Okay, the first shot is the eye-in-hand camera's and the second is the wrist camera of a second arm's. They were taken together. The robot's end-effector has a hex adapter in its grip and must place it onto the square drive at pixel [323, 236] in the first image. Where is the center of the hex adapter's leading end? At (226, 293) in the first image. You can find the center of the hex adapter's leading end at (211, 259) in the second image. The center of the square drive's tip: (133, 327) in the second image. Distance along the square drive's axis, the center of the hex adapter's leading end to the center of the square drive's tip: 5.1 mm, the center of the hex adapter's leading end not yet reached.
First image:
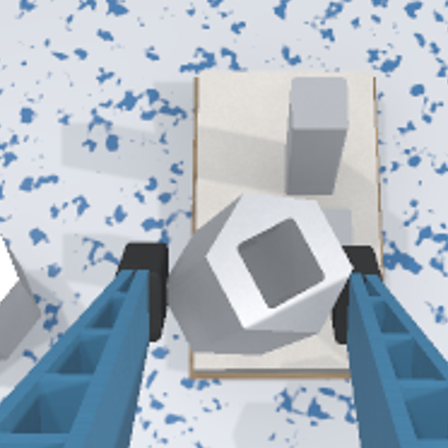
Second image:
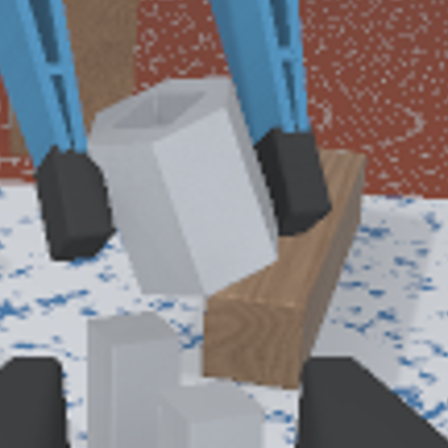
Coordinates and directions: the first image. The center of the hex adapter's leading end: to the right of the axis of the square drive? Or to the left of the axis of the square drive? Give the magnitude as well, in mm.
Left, 19.3 mm
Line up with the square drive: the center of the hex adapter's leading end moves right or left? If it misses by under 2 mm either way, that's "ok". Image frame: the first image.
Right
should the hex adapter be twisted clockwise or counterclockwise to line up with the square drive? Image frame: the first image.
clockwise
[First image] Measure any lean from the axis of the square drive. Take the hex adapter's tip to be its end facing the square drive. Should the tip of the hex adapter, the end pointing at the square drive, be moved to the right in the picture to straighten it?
Yes
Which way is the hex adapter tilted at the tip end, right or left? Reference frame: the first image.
Left
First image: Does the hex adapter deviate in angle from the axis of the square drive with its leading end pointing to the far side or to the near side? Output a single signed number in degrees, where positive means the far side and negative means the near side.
0.0
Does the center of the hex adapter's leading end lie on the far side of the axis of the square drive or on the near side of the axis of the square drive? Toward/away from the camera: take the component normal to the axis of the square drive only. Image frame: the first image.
Near side
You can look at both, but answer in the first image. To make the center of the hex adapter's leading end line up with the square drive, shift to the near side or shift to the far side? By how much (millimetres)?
Far side, 15.8 mm
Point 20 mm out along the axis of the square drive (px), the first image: (330, 207)
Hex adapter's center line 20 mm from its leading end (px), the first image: (261, 274)
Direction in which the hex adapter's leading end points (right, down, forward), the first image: [-0.36, 0.27, 0.89]
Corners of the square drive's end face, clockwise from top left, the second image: (85, 319), (153, 310), (183, 336), (112, 346)
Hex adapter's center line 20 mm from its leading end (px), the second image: (177, 162)
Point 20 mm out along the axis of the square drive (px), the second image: (135, 215)
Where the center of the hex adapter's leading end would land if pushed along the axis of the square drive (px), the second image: (210, 286)
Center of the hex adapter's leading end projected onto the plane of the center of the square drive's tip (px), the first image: (227, 299)
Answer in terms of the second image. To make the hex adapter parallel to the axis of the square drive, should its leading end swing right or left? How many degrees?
Left, 19.4°
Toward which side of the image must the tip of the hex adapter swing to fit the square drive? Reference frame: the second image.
Left
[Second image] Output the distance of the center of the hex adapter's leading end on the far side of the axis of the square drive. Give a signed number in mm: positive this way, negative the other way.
+21.1
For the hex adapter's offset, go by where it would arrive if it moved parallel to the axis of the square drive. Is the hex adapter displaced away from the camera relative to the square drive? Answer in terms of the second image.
Yes
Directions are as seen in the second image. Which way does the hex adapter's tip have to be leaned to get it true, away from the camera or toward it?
Toward
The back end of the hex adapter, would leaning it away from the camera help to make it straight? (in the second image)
Yes
